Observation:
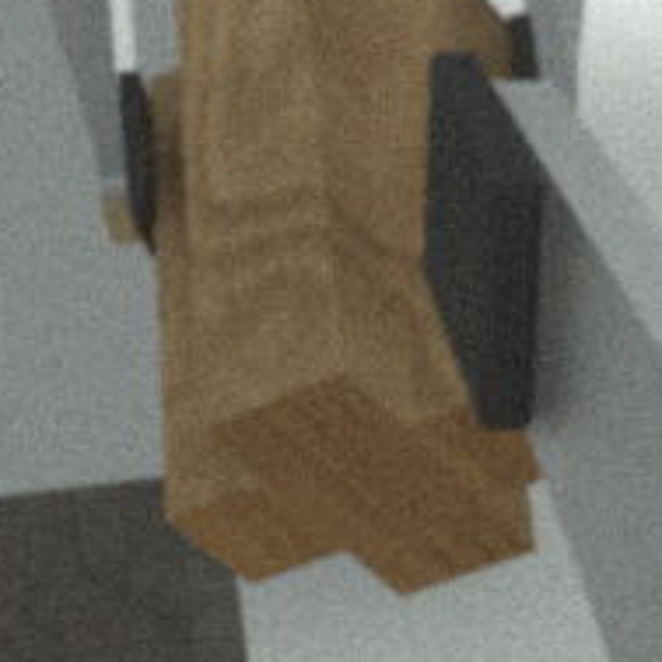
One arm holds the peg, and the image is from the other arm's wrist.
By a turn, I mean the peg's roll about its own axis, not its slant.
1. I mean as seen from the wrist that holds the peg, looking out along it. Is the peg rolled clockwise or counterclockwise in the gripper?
clockwise
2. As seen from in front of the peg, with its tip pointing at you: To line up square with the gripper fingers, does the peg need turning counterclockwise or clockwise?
clockwise
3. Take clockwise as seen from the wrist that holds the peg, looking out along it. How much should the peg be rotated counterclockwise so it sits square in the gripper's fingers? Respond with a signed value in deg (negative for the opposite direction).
23
